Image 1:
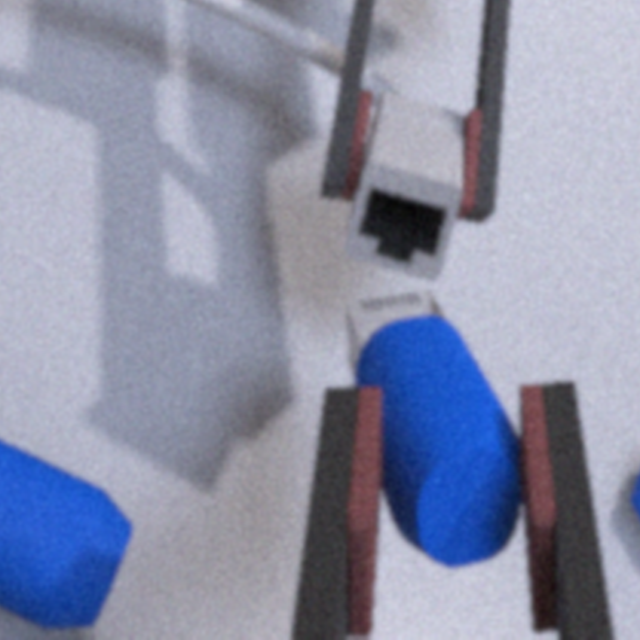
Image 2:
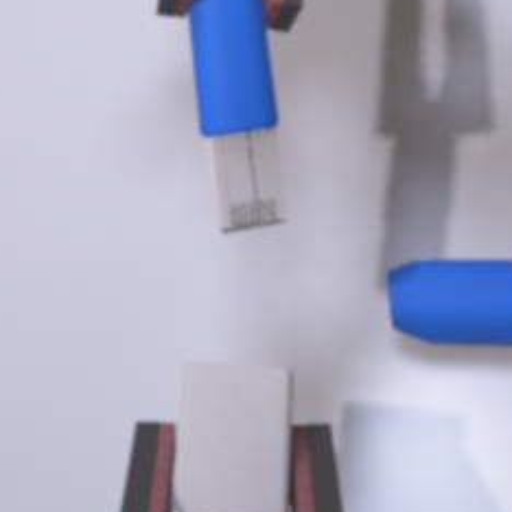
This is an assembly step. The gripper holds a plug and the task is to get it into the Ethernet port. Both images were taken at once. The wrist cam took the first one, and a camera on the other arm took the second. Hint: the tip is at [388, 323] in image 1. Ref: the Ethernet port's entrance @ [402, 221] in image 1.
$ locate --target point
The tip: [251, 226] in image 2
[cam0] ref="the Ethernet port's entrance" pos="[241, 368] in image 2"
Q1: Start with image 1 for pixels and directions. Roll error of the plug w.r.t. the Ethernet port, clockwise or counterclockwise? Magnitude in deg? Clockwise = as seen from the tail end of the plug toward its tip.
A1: 16° counterclockwise
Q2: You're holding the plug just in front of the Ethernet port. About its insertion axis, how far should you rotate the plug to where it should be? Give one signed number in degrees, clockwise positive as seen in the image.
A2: +16°
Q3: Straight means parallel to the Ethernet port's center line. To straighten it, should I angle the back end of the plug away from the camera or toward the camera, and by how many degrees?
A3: Away from the camera, 17 degrees
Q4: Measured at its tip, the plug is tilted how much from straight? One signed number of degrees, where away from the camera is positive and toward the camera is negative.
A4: +17°
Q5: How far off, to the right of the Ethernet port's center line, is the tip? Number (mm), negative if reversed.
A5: -0.3
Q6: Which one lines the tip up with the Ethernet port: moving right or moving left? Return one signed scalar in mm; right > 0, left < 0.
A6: 0.3
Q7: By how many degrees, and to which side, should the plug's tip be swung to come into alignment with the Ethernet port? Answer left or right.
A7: 13 degrees, right
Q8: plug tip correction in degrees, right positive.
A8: 13
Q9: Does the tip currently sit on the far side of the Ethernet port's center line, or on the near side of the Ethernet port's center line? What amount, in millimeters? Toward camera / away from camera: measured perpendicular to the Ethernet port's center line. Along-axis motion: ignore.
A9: 1.8 mm to the far side
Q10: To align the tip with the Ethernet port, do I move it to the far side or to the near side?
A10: Near side
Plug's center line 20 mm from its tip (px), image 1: [419, 392]
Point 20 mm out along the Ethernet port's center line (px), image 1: [392, 312]
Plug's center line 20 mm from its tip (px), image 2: [236, 101]
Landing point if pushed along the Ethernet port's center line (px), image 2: [242, 369]
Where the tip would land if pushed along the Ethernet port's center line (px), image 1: [399, 233]
